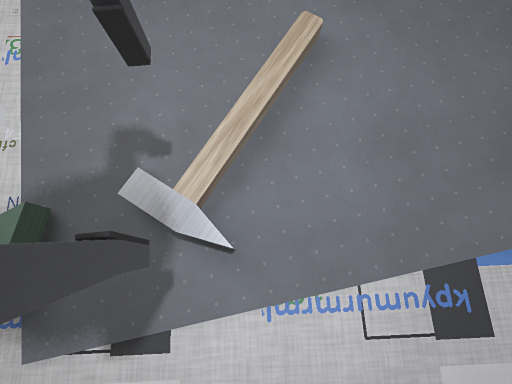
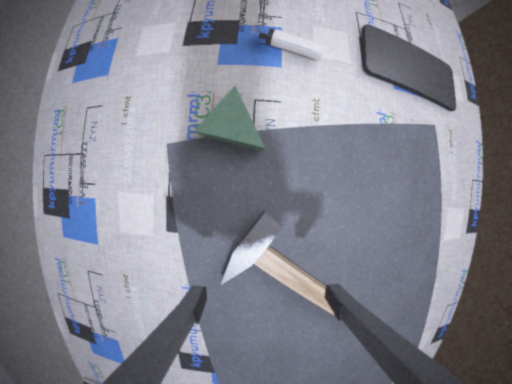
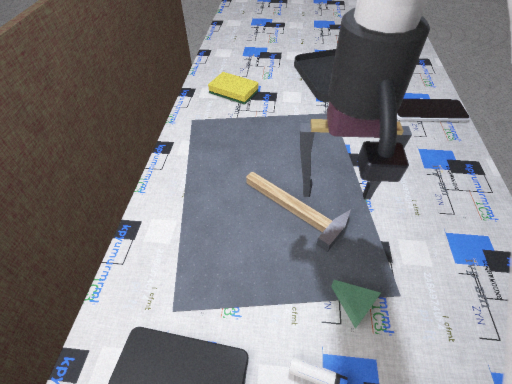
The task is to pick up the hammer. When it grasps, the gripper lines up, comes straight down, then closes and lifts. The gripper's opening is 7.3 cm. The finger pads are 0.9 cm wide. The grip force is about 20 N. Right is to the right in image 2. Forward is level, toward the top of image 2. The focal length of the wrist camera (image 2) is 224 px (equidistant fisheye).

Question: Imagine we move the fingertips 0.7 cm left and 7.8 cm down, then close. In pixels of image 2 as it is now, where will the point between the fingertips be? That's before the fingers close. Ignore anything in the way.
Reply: [253, 252]

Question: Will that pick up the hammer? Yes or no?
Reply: Yes
